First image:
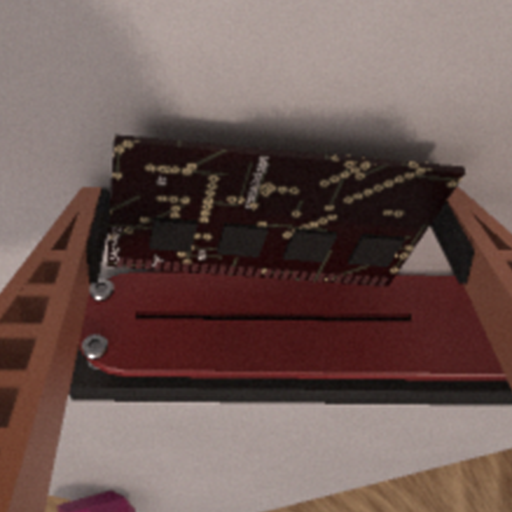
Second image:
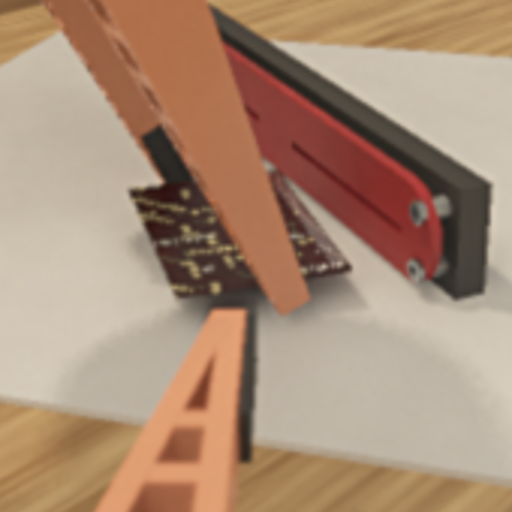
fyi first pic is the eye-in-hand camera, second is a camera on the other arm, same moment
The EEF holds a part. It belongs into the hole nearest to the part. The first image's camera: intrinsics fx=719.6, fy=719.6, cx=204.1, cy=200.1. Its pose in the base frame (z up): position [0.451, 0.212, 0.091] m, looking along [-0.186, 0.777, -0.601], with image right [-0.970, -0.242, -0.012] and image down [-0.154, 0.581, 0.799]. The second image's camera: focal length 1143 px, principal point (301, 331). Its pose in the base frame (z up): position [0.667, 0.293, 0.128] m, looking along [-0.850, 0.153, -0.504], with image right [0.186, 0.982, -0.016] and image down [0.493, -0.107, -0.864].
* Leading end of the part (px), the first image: (250, 274)
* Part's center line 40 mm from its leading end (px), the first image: (292, 158)
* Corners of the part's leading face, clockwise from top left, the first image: (112, 261), (382, 280), (383, 286), (111, 267)
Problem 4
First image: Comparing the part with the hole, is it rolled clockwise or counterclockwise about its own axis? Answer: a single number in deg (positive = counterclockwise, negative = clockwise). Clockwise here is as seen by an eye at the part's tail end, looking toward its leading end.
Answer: 1
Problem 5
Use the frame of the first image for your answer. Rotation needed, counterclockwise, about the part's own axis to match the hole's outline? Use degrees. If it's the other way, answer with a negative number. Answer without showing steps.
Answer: -1
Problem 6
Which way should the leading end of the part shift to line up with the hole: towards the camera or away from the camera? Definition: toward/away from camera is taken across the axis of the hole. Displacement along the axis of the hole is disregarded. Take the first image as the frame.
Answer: Towards
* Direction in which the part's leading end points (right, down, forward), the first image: [-0.14, 0.59, 0.79]
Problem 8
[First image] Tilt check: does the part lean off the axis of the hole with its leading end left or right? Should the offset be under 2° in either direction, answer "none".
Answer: Left
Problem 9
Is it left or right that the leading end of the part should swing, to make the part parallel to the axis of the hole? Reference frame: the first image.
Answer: Right
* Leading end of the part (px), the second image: (311, 216)
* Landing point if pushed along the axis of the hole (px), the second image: (352, 207)
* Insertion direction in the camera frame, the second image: [0.91, -0.22, 0.35]
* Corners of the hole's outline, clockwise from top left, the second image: (292, 141), (401, 226), (401, 235), (292, 148)
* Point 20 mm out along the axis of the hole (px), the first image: (280, 270)
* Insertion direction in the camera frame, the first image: [0.00, 0.60, 0.80]
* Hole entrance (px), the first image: (273, 316)
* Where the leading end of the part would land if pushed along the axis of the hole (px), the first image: (247, 299)
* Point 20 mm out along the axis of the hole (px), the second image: (270, 198)
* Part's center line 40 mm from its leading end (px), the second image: (154, 238)
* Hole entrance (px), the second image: (342, 184)
